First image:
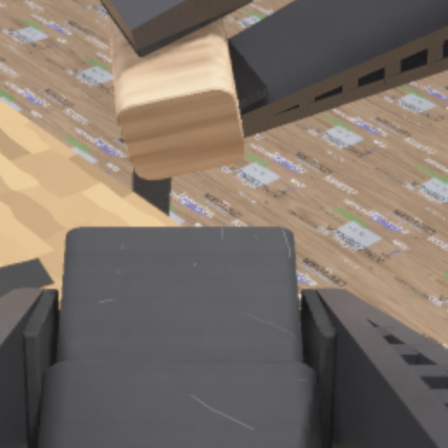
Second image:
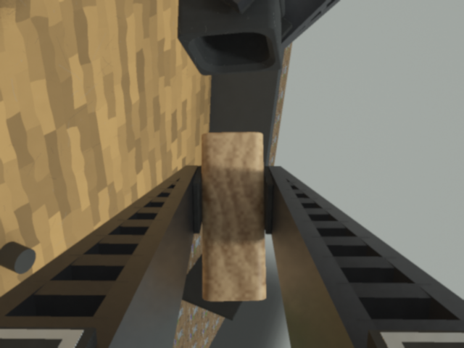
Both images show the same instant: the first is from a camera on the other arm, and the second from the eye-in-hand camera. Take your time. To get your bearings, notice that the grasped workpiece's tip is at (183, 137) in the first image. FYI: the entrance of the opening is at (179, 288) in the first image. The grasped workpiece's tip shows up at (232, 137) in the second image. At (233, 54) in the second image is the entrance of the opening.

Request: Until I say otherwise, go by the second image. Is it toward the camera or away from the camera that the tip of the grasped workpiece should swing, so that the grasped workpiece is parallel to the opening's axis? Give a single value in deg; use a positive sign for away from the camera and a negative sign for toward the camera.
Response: +6
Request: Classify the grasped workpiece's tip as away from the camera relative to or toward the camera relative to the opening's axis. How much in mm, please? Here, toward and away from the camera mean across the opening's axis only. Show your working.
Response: The second image: tip at (232, 137), opening at (233, 54)
The first image: tip at (183, 137), opening at (179, 288)
Let g be the gap along the axis, d the offset away from the second image's camera, and s the offset to the right in the second image
s ≈ -0.2 mm
In the second image it looks 27.0 mm out along the axis: 0.89 g + 0.45 d = 27.0
In the first image it looks 0.6 mm across the axis (right is positive): -0.98 d - 0.19 s = 0.6
Solving: g = 30.6 mm, d = -0.6 mm
Answer: toward, 0.6 mm
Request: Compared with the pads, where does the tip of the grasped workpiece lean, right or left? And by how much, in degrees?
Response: left, 1°
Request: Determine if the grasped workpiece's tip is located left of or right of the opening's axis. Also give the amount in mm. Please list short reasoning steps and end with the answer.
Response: Tip at (232, 137), opening at (233, 54)
Gap along the axis ≈ 30.5 mm
Pushed straight in, it lands at (232, 53)
Its miss has a component of 0.5 px left
Scale that way ≈ 2.83 px/mm
Offset = 0.5 / 2.83 = 0.2 mm
Answer: left, 0.2 mm
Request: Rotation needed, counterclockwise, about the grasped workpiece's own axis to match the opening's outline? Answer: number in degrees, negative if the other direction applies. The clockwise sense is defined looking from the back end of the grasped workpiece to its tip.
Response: +11
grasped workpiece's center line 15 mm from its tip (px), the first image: (174, 73)
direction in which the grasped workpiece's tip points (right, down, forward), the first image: [0.10, 0.86, -0.51]
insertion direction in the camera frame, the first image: [0.00, 0.86, -0.51]
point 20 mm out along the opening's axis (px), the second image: (232, 108)
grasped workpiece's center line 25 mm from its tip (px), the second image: (233, 211)
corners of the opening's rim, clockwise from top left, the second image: (189, 40), (264, 33), (271, 67), (207, 71)
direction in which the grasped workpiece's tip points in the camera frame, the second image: [-0.01, -1.00, 0.08]
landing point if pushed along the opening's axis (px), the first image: (183, 288)
